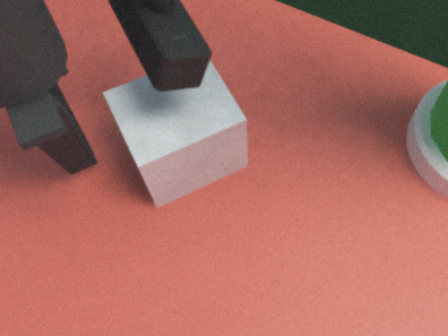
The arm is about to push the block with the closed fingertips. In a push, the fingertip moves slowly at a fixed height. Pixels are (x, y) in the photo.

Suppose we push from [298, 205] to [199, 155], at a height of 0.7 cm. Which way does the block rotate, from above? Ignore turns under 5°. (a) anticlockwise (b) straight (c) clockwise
a
